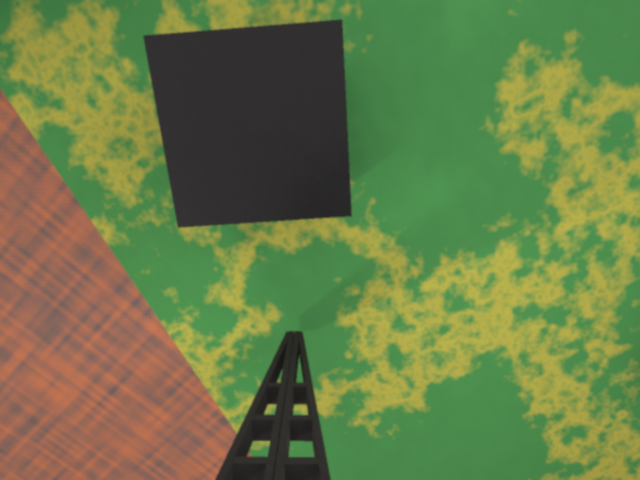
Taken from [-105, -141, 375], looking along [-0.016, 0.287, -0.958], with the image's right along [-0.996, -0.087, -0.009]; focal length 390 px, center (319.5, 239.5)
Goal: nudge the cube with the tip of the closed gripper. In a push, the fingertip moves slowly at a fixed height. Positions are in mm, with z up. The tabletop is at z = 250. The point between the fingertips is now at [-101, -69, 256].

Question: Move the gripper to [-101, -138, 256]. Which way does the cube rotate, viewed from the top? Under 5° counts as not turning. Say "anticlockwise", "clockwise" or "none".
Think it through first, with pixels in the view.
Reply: The push goes from [294, 338] to [308, 132].
In the view, it goes mostly up.
The center of mass is at [266, 129]. Projected to the push's height, it's at [273, 129].
The push's line passes right of the center of mass.
Pushing up, right of the center of mass, turns it counterclockwise.
Answer: anticlockwise
